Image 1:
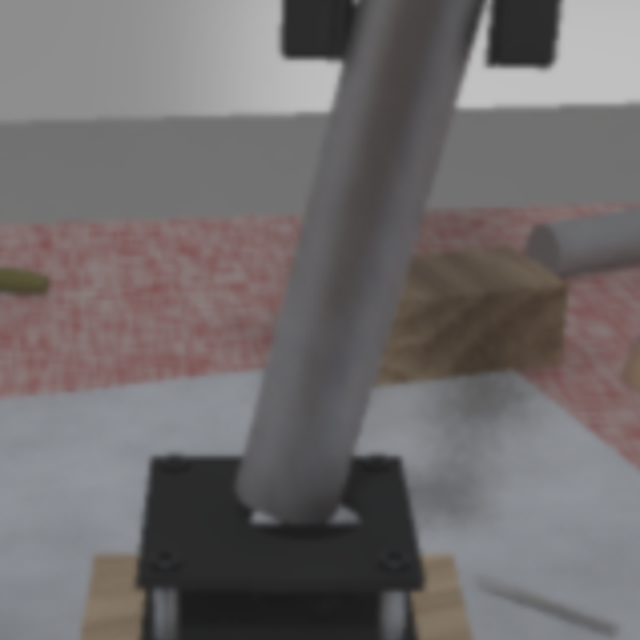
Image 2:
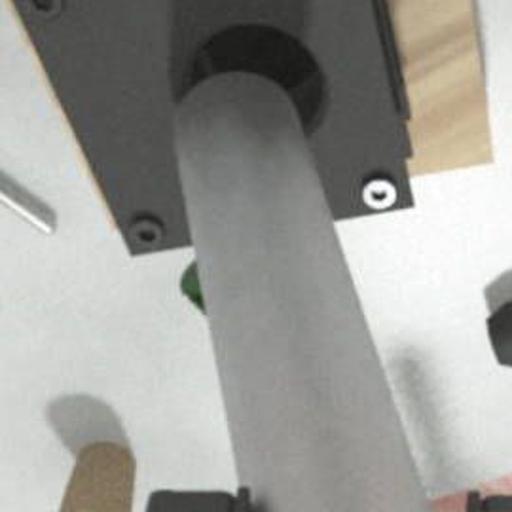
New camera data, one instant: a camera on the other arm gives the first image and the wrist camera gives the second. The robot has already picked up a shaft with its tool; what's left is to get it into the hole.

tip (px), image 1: [286, 497]
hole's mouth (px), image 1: [305, 512]
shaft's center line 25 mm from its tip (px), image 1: [317, 385]
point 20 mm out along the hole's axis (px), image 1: [307, 421]
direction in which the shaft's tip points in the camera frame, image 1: [-0.21, 0.82, 0.54]
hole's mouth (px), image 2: [256, 91]
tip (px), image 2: [236, 130]
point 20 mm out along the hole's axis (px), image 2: [246, 159]
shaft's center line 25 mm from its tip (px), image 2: [259, 218]
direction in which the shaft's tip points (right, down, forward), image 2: [-0.22, -0.71, 0.67]
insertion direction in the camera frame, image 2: [0.00, -0.73, 0.68]
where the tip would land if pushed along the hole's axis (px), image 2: [238, 114]
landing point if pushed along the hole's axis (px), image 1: [286, 520]
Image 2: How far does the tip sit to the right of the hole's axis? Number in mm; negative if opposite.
-2.2
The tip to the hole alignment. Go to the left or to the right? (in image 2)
right
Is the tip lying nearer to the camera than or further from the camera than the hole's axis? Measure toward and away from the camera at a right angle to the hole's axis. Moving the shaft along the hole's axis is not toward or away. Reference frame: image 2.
further
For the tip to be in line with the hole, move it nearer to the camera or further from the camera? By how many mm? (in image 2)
nearer, 4.9 mm
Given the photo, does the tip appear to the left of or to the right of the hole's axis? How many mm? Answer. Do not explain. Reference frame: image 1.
left, 3.9 mm
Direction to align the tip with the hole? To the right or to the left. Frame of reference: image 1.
right
